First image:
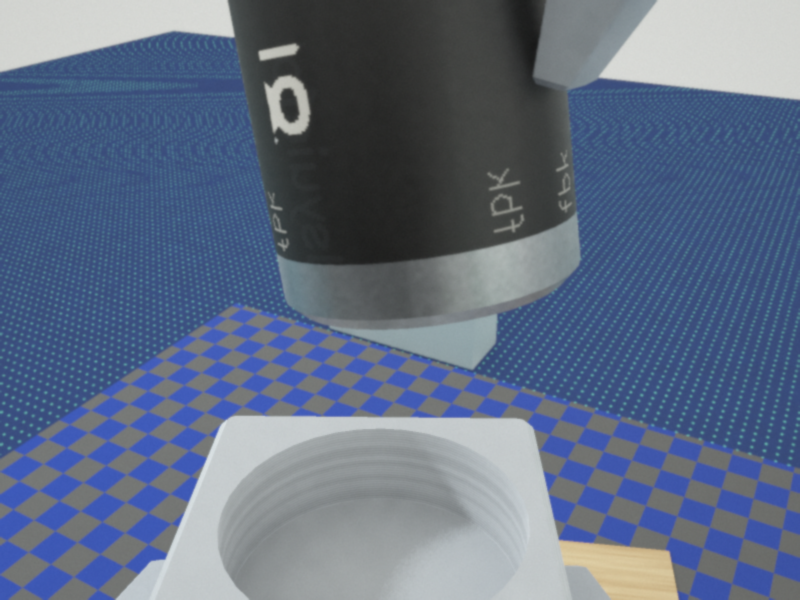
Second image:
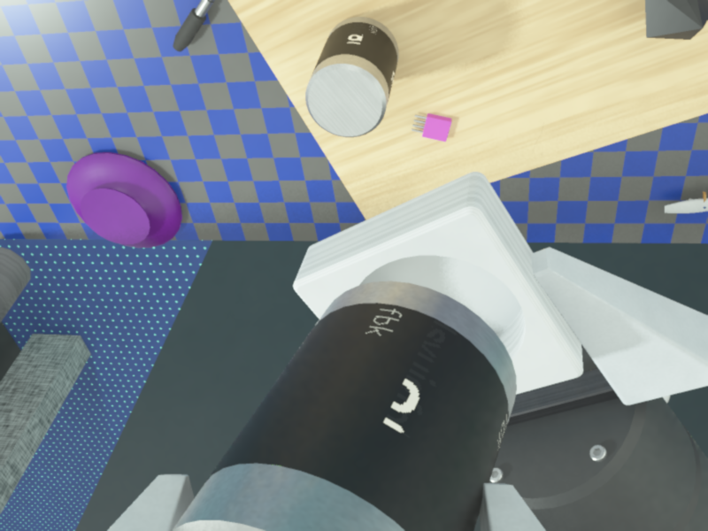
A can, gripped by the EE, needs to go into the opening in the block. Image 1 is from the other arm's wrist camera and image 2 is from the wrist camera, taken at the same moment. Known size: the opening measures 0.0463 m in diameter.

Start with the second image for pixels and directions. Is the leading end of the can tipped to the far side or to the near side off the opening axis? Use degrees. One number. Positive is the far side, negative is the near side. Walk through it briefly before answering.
If it were straight, the can would be seen about 47° from end-on
It's seen about 46° from end-on
Its rear end leans 47 - 46 = 1° to the near side, so its leading end points to the far side
Answer: 1
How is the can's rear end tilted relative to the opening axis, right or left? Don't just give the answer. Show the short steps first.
Leading end at (416, 360)
30 mm back along its center line: (363, 466)
If it were straight, that would be at (394, 478)
The difference has a component of 32.6 px left
At about 5.46 px/mm, that's 32.6 / 5.46 = 6.0 mm
Its rear end leans asin(6.0 / 30) = 12° that way, so its leading end points right
Answer: Left
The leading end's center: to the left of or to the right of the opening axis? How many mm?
3.1 mm left
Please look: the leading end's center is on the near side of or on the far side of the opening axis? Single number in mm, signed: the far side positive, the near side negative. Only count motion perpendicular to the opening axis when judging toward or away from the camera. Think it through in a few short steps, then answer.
The second image: leading end at (416, 360), opening at (435, 324)
The first image: leading end at (432, 284), opening at (374, 514)
Let g be the gap along the axis, d the offset away from the second image's camera, and s the offset to the right in the second image
s ≈ -3.1 mm
In the second image it looks 8.2 mm out along the axis: 0.69 g + 0.73 d + 0.01 s = 8.2
In the first image it looks 33.6 mm out along the axis: 0.77 g - 0.48 d - 0.43 s = 33.6
Solving: g = 30.8 mm, d = -17.8 mm
Answer: -17.8
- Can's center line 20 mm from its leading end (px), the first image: (414, 152)
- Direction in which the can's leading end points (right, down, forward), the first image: [0.14, 0.95, 0.29]
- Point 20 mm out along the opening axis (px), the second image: (426, 380)
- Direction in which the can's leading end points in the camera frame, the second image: [0.38, -0.56, 0.73]
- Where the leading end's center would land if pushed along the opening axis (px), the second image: (432, 271)
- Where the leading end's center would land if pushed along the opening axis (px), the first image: (430, 452)
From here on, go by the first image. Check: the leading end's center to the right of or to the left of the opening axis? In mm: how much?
8.9 mm right
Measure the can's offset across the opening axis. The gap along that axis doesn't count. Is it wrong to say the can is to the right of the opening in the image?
No
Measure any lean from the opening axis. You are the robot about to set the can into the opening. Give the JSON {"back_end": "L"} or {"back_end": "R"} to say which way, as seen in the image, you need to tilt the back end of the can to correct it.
{"back_end": "R"}
